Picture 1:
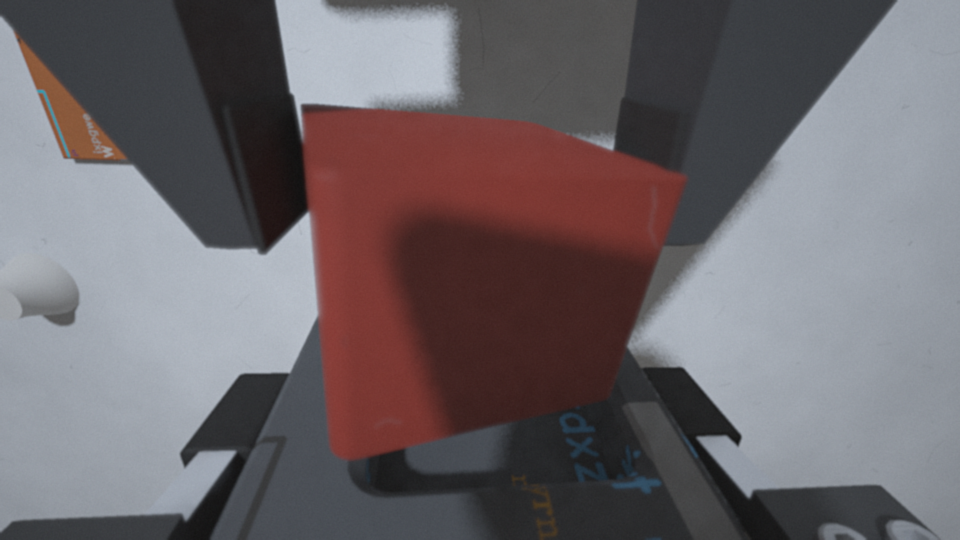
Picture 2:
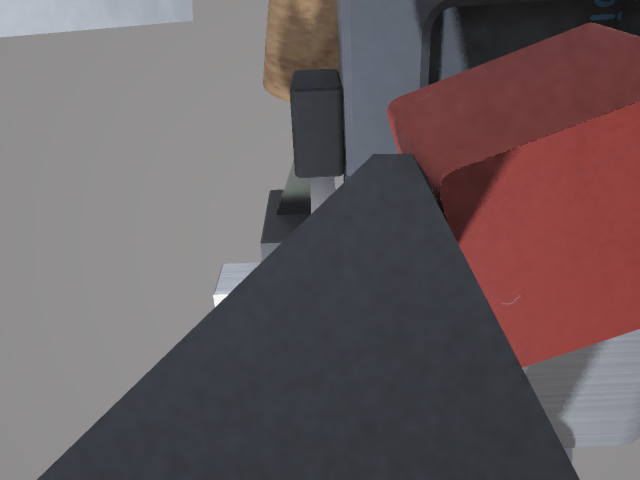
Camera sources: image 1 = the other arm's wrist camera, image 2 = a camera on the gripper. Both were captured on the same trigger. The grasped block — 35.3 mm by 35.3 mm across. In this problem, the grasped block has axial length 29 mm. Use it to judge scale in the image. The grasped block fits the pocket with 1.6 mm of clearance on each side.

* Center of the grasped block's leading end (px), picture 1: (448, 336)
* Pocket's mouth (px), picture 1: (492, 375)
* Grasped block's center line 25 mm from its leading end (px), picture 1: (465, 166)
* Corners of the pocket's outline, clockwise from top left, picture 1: (391, 315), (570, 312), (648, 468), (358, 484)
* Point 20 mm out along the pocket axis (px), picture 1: (500, 273)
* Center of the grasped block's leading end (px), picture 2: (507, 158)
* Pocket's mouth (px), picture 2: (530, 113)
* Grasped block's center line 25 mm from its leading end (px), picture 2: (583, 230)
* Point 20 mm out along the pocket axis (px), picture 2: (577, 154)
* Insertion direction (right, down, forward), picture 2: [-0.02, -0.53, 0.85]
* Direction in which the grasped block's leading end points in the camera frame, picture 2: [-0.10, -0.52, 0.85]
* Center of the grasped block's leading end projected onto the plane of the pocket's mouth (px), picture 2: (487, 135)
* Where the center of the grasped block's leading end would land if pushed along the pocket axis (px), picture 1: (448, 393)
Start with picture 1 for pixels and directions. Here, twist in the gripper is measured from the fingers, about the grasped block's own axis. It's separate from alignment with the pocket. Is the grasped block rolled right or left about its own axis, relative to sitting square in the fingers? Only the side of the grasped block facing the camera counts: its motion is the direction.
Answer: Right
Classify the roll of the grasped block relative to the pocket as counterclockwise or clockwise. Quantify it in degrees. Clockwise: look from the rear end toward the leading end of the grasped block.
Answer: Counterclockwise, 17 deg
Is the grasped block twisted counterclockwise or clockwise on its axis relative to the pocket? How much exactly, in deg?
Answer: Counterclockwise, 17 deg
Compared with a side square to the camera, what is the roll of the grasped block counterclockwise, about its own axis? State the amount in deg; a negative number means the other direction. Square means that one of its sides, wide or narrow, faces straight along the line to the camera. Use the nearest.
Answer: 21
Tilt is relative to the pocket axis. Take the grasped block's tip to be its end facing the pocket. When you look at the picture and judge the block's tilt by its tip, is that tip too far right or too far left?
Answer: The tip is too far left.
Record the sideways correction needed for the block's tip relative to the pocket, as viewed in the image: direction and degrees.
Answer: Right, 4°
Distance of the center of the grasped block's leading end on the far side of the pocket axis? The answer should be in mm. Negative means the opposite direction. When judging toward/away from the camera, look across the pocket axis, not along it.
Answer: -4.5
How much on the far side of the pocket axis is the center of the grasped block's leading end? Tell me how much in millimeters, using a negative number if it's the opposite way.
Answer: -4.5
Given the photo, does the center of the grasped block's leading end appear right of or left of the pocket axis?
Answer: Left
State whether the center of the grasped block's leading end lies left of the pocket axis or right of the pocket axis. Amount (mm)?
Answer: Left, 7.3 mm
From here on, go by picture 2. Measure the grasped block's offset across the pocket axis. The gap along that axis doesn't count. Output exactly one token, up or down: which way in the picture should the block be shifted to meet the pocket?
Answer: up
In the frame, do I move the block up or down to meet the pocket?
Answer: up
